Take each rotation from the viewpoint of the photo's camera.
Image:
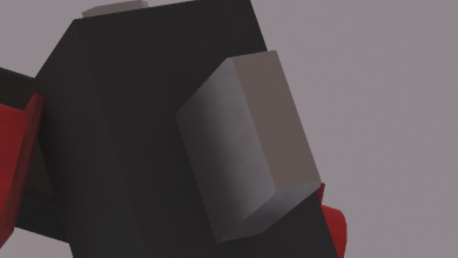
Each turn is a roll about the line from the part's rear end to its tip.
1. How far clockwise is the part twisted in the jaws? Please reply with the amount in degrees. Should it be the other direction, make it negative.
-30
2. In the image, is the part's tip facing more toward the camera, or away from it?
toward
